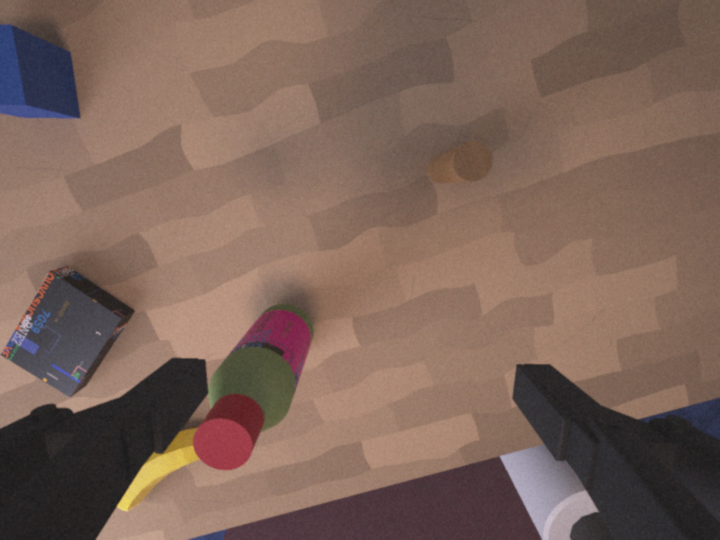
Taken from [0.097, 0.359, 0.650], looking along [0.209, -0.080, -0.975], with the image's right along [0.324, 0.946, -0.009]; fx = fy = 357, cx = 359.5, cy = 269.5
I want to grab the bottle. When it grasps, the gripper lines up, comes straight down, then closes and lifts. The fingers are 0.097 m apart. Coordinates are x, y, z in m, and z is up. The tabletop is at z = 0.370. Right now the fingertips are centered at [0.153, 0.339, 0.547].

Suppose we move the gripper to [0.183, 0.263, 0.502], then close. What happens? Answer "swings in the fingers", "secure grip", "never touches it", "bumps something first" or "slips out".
secure grip

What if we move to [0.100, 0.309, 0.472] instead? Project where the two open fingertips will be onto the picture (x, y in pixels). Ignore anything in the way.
[173, 226] and [367, 229]

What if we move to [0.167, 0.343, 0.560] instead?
[219, 437] and [555, 444]

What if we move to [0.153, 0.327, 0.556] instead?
[157, 402] and [485, 408]

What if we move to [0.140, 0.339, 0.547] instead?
[190, 340] and [503, 346]
